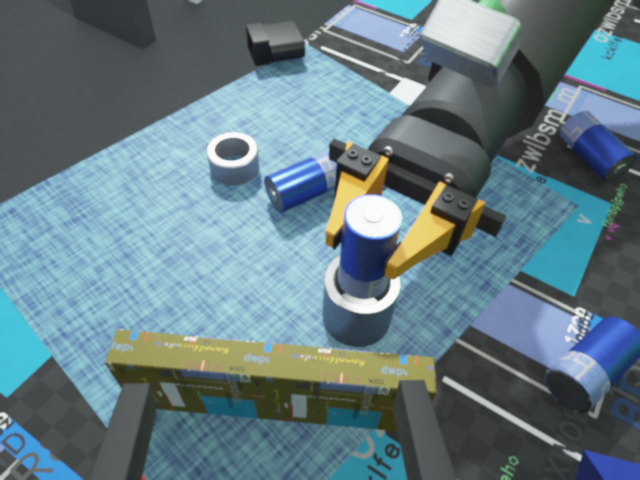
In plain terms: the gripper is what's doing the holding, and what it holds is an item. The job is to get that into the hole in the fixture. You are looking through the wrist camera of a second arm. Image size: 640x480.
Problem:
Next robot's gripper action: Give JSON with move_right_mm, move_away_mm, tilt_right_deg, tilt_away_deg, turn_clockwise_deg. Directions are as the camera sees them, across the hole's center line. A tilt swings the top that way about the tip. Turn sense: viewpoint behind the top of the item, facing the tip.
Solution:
{"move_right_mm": 0.0, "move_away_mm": 0.0, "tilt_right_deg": 0, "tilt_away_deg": 0, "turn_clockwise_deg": 0}
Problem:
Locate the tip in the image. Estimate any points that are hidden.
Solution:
(362, 278)
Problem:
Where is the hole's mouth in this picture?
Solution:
(362, 280)
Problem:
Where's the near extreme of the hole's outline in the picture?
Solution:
(358, 303)
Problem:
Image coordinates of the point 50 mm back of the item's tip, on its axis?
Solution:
(373, 215)
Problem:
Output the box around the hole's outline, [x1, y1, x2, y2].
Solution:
[335, 257, 389, 303]
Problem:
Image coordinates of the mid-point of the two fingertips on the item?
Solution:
(358, 256)
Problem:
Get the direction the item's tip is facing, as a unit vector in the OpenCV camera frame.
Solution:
[-0.04, 0.62, 0.78]
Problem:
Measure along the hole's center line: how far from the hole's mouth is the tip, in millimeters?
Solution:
1.7 mm
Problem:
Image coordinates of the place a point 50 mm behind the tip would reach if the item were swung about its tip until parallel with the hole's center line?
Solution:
(373, 215)
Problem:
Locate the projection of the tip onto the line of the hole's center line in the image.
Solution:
(362, 278)
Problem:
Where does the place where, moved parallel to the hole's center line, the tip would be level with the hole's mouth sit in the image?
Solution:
(362, 280)
